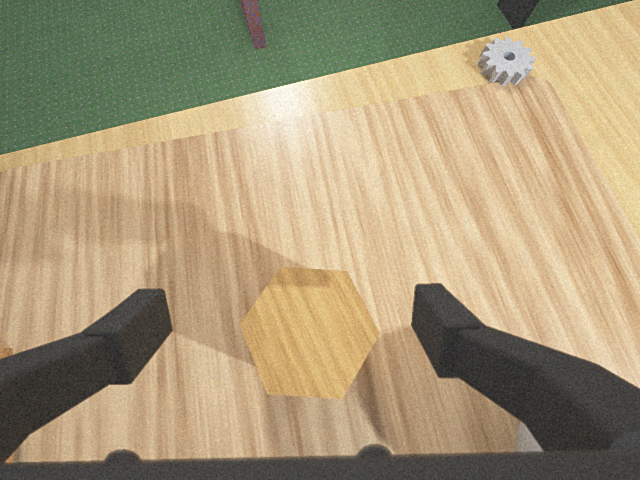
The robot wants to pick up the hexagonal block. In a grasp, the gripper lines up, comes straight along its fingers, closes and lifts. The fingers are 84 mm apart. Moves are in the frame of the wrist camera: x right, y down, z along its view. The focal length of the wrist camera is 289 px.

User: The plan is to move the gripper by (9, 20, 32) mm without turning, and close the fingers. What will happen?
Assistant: It's held firmly, and lifts cleanly.
